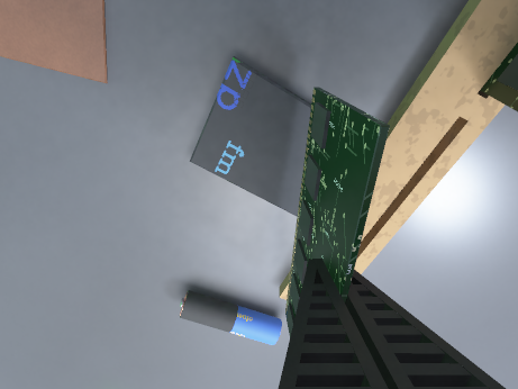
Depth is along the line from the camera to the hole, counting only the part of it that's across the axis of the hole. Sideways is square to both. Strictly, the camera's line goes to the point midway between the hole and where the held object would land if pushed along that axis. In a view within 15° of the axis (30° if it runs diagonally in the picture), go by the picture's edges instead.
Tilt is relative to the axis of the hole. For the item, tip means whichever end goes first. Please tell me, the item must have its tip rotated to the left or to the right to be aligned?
To the right.
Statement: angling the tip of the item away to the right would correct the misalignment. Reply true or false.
true
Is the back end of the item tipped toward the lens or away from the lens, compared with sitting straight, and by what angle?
Toward the lens, 4°
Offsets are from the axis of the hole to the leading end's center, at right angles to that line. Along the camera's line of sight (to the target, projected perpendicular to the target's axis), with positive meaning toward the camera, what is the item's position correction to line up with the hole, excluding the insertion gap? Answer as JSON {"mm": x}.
{"mm": -18.2}
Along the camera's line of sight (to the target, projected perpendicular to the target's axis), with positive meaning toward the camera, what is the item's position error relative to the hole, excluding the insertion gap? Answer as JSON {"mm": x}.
{"mm": 18.2}
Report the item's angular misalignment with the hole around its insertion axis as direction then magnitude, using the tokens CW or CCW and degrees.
CCW 21
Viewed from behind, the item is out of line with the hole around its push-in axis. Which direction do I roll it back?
Clockwise
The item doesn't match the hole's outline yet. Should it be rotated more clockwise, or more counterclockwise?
It should be rotated more clockwise.
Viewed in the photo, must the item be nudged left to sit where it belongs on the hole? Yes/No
No
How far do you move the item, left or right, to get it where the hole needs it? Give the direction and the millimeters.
26.6 mm right
